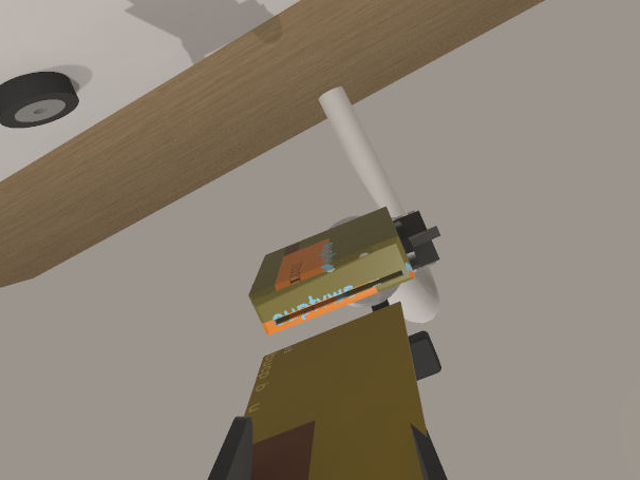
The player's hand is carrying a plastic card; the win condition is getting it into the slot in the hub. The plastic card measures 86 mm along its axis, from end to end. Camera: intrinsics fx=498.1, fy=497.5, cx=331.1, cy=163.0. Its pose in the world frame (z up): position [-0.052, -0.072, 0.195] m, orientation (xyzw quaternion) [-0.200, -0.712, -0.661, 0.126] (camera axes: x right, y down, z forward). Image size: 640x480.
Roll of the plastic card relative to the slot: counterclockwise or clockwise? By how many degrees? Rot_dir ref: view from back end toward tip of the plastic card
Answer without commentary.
counterclockwise, 2°
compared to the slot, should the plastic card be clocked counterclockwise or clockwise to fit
clockwise
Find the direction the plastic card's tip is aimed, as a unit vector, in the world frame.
[-0.04, 0.97, -0.23]
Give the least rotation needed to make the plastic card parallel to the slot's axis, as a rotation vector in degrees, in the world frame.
[0, -1, -2]
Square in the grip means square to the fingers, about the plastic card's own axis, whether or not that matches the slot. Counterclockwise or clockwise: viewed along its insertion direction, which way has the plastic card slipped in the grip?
It has slipped counterclockwise in the grip.
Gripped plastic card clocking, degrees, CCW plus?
+25°
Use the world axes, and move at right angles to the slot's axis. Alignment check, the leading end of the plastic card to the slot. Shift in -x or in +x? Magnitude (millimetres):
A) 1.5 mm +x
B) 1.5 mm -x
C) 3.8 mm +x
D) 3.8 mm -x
D
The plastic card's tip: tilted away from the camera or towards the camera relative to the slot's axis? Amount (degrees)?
towards, 1°
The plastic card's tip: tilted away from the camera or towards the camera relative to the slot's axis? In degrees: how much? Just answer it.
towards, 1°
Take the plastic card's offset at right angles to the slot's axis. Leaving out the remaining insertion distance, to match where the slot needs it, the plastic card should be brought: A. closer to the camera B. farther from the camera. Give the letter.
A
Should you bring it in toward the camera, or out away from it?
In toward the camera
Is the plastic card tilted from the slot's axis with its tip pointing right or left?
right
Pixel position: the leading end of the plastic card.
[331, 330]
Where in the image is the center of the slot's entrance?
[338, 297]
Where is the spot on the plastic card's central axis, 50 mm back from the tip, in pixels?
[321, 426]
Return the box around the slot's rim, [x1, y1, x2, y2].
[275, 270, 402, 323]
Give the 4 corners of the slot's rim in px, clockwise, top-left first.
[275, 320], [400, 270], [402, 274], [277, 323]
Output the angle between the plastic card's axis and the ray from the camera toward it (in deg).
29°
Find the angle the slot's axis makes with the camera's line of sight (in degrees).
24°
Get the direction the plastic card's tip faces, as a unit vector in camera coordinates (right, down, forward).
[0.05, -0.17, 0.98]
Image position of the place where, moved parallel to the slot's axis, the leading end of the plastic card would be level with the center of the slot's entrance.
[331, 305]
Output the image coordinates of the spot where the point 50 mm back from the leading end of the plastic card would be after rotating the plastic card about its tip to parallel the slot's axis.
[328, 424]
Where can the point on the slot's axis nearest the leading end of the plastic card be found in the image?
[338, 321]
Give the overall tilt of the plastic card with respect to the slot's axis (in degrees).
2°
